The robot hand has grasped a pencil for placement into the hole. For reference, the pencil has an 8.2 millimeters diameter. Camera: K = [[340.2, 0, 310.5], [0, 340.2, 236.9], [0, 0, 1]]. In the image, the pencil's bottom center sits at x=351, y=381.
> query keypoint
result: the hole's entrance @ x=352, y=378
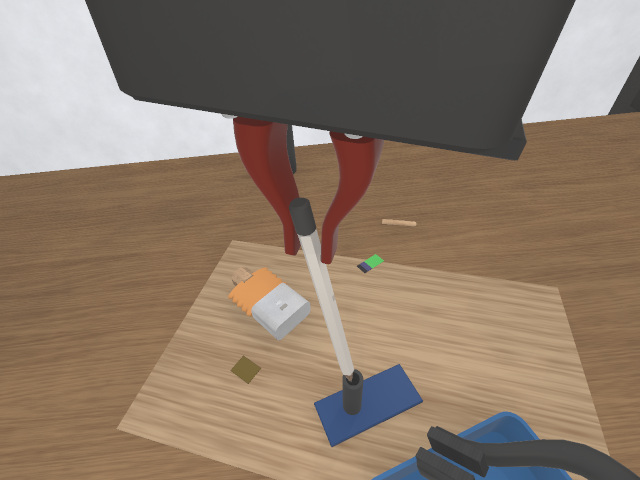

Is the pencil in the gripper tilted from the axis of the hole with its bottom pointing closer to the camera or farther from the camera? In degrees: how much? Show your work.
Bottom at x=351, y=381
50 mm back along its center line: x=337, y=337
If it were straight, that would be at x=352, y=340
The difference has a component of 3.2 px farther from the camera
At about 1.7 px/mm, that's 3.2 / 1.7 = 1.9 mm
Its top leans asin(1.9 / 50) = 2° that way, so its bottom points closer to the camera
Final answer: Closer, 2 degrees

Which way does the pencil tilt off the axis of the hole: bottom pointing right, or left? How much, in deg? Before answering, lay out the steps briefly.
Bottom at x=351, y=381
50 mm back along its center line: x=337, y=337
If it were straight, that would be at x=352, y=340
The difference has a component of 14.4 px left
At about 1.9 px/mm, that's 14.4 / 1.9 = 7.6 mm
Its top leans asin(7.6 / 50) = 9° that way, so its bottom points right
Final answer: Right, 9 degrees

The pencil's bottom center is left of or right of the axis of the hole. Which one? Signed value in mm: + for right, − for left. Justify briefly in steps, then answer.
Bottom at x=351, y=381, hole at x=352, y=378
Gap along the axis ≈ 0.2 mm
Pushed straight in, it lands at x=351, y=382
Its miss has a component of 1.7 px left
Scale that way ≈ 1.61 px/mm
Offset = 1.7 / 1.61 = 1.1 mm
Final answer: -1.1
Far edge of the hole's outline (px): x=353, y=372
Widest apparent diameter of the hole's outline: 14 px
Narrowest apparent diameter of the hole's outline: 13 px
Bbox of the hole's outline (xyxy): [346, 372, 359, 385]
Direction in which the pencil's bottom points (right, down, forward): [0.21, 0.75, 0.63]
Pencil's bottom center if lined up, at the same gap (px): x=352, y=378
